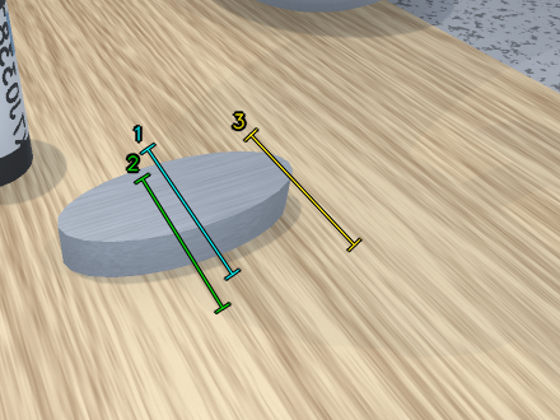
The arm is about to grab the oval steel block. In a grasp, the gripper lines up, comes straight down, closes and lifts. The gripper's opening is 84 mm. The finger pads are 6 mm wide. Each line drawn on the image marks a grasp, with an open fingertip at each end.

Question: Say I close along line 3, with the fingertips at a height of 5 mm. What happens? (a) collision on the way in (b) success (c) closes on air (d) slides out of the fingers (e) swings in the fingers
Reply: c
